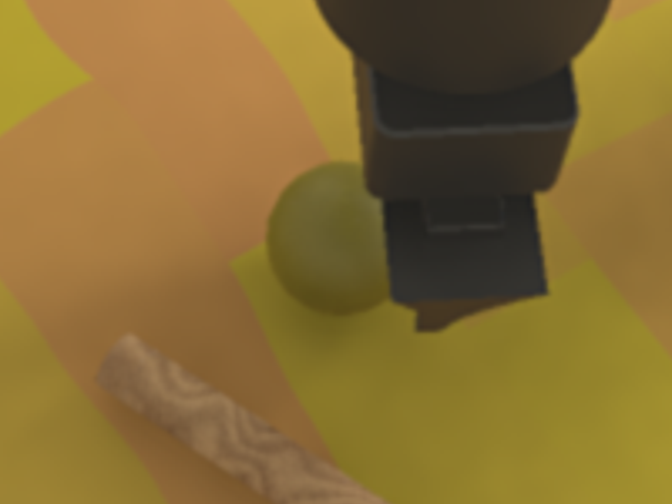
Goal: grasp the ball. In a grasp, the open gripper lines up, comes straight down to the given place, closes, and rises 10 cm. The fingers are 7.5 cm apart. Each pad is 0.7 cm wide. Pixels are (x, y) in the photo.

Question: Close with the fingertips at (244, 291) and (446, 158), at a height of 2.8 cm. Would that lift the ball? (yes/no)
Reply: yes
